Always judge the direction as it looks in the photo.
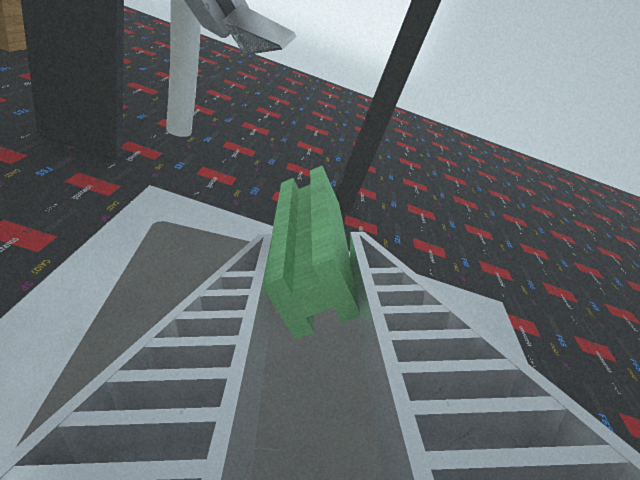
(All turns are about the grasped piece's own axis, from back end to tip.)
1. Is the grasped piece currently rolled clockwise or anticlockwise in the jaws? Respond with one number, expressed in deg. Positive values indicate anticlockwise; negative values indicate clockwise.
23
